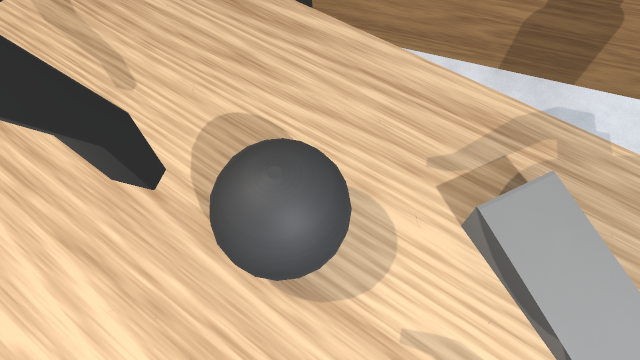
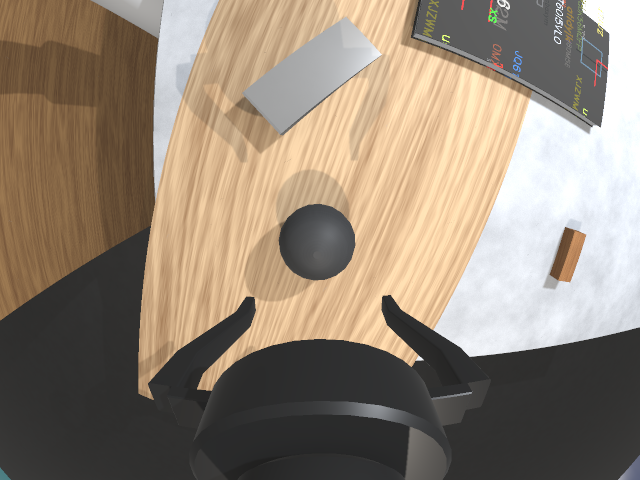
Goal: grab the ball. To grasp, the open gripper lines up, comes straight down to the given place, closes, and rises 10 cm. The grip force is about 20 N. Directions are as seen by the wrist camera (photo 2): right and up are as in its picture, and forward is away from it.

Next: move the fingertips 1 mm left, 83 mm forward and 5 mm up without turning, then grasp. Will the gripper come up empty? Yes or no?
Yes

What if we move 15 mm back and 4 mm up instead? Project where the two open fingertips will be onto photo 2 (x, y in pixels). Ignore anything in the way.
[249, 301] and [387, 300]

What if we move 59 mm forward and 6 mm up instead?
[270, 281] and [367, 280]

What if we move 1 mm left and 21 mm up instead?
[252, 267] and [380, 266]

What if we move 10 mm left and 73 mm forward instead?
[261, 285] and [352, 285]

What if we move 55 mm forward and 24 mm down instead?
[270, 320] and [367, 319]

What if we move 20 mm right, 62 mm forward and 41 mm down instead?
[297, 340] and [390, 337]

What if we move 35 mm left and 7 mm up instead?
[197, 290] and [320, 291]

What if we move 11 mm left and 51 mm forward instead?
[254, 290] and [354, 289]
